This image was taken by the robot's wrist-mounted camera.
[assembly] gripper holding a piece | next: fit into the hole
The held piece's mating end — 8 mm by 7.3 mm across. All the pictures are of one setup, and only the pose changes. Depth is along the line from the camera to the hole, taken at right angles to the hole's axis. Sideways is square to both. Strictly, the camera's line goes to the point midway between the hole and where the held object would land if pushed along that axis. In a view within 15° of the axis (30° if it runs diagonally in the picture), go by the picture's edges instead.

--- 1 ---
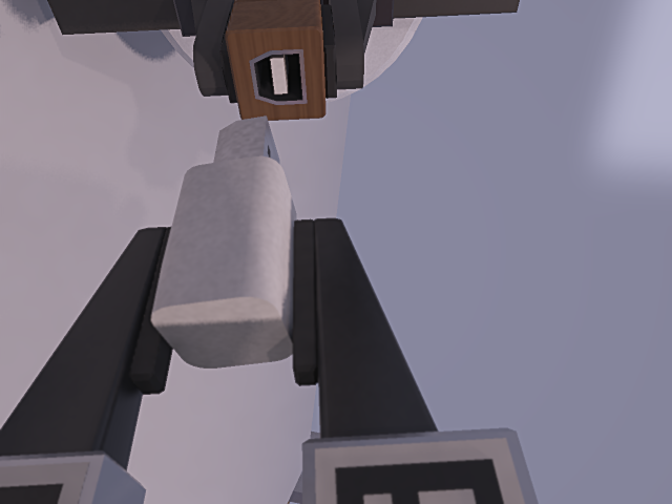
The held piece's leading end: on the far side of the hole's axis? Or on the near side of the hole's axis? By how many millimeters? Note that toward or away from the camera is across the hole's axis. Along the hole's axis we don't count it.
Far side, 2.1 mm
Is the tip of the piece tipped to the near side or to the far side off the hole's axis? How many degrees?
Near side, 3°
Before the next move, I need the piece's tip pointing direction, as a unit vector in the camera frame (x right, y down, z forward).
[-0.04, -0.75, 0.66]

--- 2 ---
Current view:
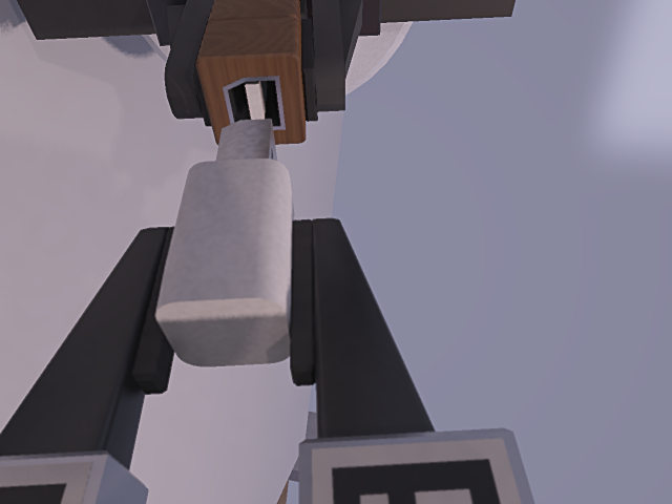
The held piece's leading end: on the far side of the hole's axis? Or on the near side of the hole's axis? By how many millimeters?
0.0 mm
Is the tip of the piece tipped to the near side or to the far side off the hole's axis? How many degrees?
0°
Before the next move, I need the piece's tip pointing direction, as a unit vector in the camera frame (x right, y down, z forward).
[-0.05, -0.75, 0.66]

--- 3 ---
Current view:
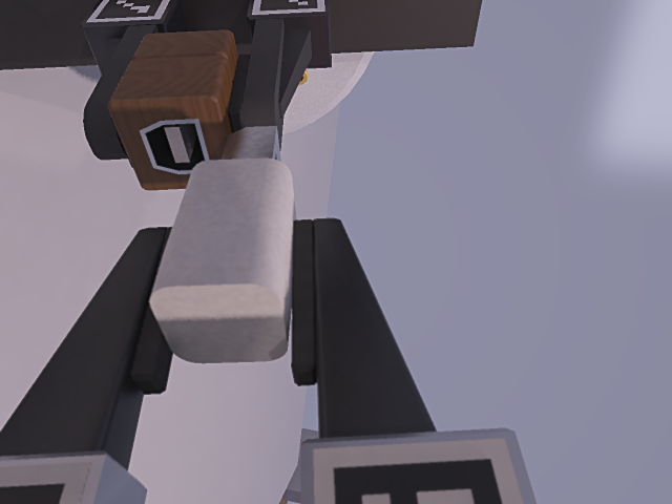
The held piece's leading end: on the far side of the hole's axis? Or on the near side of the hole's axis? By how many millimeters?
Near side, 4.4 mm
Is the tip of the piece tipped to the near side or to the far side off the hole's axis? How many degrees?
Far side, 2°
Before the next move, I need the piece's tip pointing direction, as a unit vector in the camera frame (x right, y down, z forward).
[-0.02, -0.69, 0.72]

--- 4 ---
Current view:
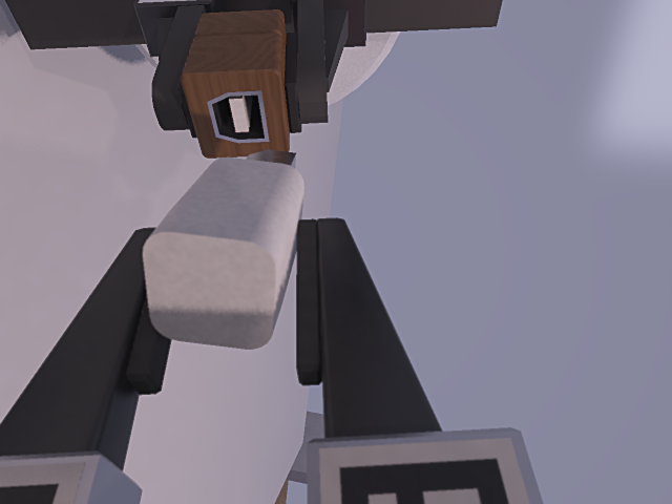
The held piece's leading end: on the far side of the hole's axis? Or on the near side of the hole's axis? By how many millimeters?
Far side, 1.6 mm
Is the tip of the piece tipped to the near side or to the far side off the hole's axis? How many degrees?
Far side, 18°
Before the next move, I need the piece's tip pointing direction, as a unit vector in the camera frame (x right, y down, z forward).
[0.07, -0.49, 0.87]

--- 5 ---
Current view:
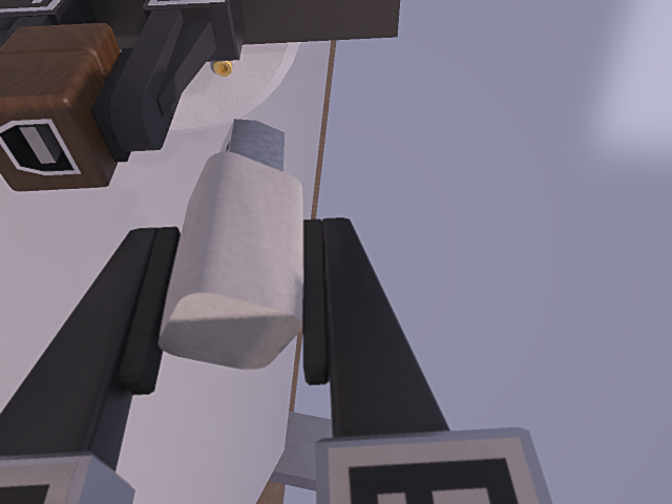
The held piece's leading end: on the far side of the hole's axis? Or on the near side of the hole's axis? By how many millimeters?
Near side, 16.5 mm
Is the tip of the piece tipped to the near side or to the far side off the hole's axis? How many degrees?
0°
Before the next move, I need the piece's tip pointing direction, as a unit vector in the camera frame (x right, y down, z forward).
[-0.05, -0.75, 0.66]

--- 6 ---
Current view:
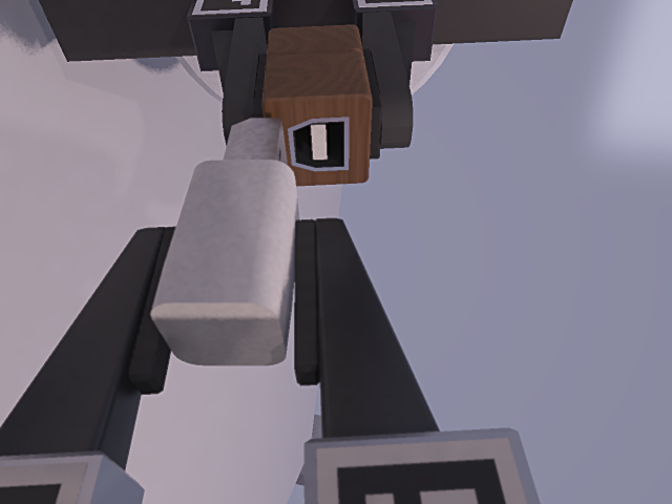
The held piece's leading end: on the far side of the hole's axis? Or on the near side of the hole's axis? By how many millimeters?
Near side, 1.3 mm
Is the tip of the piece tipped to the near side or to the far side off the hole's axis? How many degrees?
Near side, 1°
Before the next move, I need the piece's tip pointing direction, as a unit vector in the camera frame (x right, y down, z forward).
[0.02, -0.76, 0.65]

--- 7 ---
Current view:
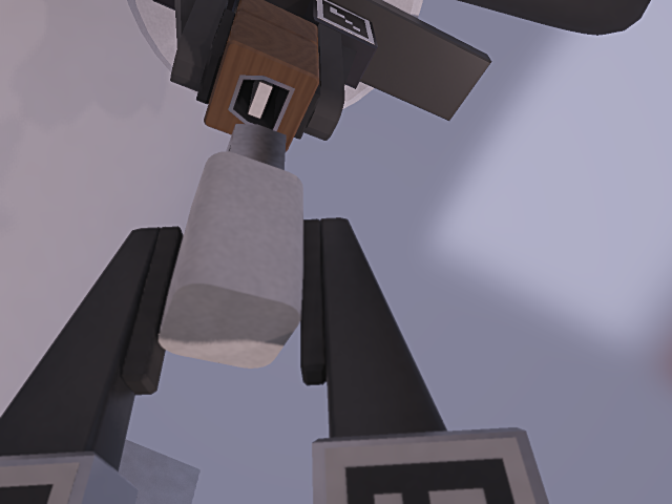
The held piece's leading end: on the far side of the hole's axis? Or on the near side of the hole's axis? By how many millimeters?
Near side, 0.1 mm
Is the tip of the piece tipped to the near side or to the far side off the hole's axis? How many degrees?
0°
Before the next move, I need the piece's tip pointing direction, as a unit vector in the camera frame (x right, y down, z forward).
[-0.04, -0.71, 0.70]

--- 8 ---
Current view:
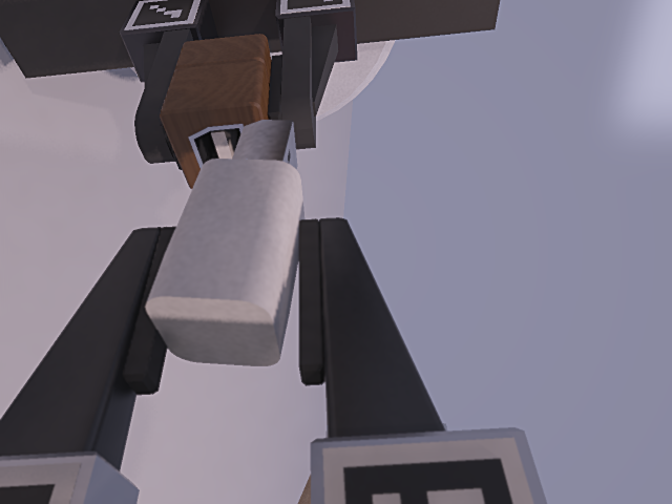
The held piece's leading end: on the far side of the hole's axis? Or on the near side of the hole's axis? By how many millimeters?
Near side, 7.5 mm
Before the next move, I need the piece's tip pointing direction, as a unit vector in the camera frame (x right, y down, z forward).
[0.08, -0.75, 0.66]
